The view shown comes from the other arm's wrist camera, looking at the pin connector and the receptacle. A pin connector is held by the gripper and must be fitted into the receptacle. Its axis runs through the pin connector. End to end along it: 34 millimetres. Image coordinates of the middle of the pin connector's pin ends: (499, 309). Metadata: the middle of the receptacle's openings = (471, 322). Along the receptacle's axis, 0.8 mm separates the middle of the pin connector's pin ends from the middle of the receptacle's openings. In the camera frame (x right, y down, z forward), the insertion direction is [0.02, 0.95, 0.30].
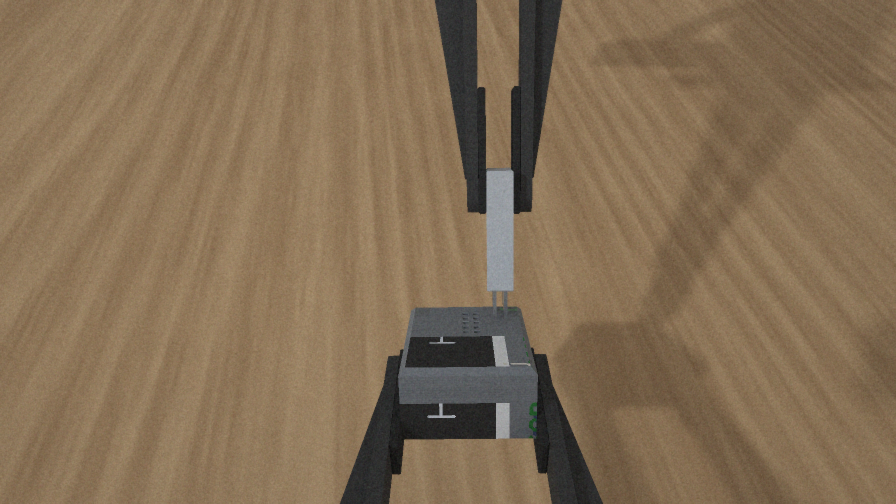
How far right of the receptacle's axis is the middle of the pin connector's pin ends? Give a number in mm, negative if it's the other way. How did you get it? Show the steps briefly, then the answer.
Leading end at (499, 309), receptacle at (471, 322)
Gap along the axis ≈ 0.8 mm
Pushed straight in, it lands at (499, 312)
Its miss has a component of 28.5 px right
Scale that way ≈ 4.15 px/mm
Offset = 28.5 / 4.15 = 6.9 mm
=> 6.9
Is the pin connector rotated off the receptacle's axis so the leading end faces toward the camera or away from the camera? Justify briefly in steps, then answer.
If it were straight, the pin connector would be seen about 67° from end-on
It's seen about 73° from end-on
Its tail end leans 73 - 67 = 6° away from the camera, so its leading end points toward the camera
=> toward
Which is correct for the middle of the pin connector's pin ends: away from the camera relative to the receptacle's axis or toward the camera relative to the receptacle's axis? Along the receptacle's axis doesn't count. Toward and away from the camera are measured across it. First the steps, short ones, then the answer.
Leading end at (499, 309), receptacle at (471, 322)
Gap along the axis ≈ 0.8 mm
Pushed straight in, it lands at (499, 312)
Its miss has a component of 9.9 px away from the camera
Scale that way ≈ 1.68 px/mm
Offset = 9.9 / 1.68 = 5.9 mm
=> away
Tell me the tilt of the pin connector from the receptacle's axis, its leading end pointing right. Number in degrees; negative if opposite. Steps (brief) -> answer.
Leading end at (499, 309)
30 mm back along its center line: (499, 187)
If it were straight, that would be at (500, 189)
The difference has a component of 0.5 px left
At about 4.31 px/mm, that's 0.5 / 4.31 = 0.1 mm
Its tail end leans asin(0.1 / 30) = 0° that way
=> 0
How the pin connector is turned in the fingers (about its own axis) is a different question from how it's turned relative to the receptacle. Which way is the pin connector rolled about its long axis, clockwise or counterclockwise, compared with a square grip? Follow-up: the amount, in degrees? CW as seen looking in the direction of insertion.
0°
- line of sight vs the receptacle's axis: 66°
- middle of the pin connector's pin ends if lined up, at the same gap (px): (471, 319)
